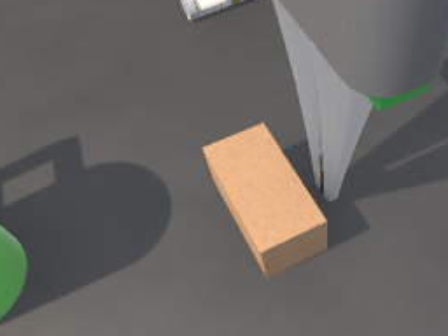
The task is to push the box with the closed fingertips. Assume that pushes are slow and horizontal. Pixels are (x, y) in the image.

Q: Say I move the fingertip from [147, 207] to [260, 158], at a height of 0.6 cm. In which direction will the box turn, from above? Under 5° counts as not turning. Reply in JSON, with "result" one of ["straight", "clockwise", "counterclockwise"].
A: {"result": "clockwise"}

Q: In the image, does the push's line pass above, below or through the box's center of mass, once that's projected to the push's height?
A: Above it

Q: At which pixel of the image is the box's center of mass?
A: [265, 198]

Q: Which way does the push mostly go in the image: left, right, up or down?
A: right
